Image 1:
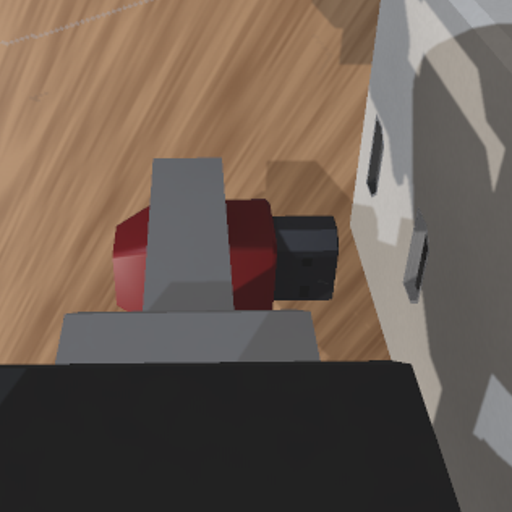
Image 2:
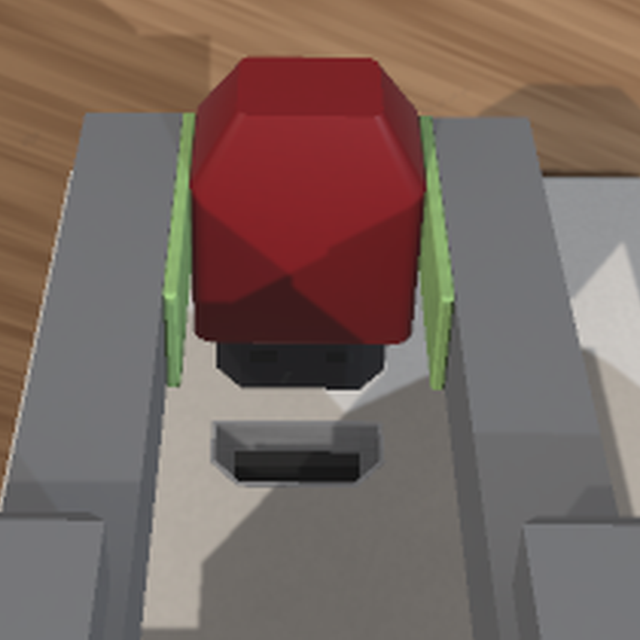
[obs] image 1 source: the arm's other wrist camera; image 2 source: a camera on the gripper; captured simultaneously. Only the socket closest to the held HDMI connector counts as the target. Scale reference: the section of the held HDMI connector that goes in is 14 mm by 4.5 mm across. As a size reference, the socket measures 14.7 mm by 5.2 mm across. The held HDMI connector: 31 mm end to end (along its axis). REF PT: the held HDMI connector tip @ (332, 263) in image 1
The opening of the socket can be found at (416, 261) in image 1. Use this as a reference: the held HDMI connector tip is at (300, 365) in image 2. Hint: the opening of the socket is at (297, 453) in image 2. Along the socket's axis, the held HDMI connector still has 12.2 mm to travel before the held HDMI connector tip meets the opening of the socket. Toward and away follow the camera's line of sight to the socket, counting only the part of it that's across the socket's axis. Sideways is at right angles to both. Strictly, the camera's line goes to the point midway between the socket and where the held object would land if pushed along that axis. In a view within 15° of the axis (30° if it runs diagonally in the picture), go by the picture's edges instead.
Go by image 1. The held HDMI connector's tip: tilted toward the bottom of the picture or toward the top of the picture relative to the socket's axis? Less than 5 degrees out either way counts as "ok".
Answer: ok
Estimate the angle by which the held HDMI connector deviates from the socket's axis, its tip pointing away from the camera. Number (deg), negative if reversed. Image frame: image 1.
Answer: 0
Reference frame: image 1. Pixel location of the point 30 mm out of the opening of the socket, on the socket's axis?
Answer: (209, 263)
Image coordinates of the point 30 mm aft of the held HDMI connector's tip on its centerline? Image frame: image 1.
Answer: (124, 265)
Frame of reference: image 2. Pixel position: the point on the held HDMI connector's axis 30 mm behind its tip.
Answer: (309, 97)
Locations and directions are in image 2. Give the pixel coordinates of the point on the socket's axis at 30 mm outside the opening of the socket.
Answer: (304, 213)
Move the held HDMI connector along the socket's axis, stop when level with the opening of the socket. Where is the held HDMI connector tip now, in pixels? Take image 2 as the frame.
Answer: (297, 455)
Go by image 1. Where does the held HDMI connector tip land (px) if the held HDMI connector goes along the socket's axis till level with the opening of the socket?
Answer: (417, 262)
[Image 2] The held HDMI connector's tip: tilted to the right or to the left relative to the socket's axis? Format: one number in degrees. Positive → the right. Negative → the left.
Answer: 0
